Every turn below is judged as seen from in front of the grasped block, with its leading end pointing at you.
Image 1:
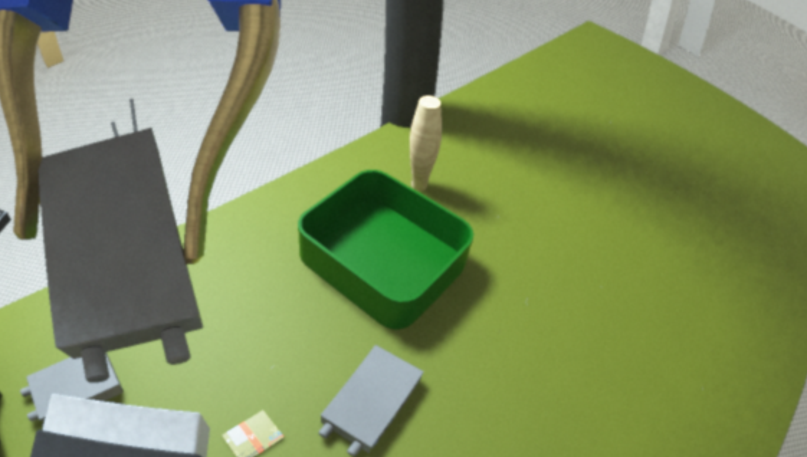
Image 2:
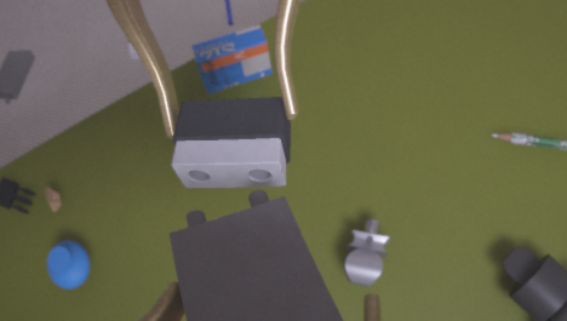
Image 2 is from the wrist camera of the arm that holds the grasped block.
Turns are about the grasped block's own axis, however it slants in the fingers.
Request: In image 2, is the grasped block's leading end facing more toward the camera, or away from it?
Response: Away
